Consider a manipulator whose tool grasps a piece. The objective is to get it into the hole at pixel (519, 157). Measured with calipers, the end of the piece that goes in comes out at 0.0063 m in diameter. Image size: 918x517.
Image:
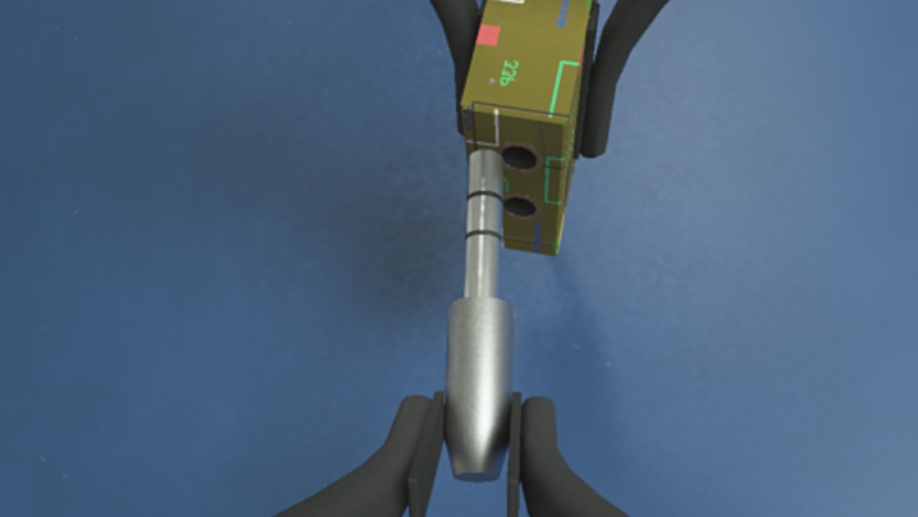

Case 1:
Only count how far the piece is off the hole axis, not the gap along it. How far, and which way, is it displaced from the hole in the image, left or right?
5.9 mm left
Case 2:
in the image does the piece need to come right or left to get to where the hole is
right
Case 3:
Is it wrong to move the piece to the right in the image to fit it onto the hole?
No
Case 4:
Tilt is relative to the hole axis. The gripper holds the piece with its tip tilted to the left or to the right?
The tip is tilted to the left.
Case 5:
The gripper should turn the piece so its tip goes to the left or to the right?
So the tip goes to the right.
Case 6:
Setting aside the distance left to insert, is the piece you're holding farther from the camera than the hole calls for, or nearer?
Nearer
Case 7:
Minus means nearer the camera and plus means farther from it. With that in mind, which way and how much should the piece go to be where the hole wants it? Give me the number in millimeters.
+2.7 mm
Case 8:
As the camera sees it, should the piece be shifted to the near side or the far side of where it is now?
the far side
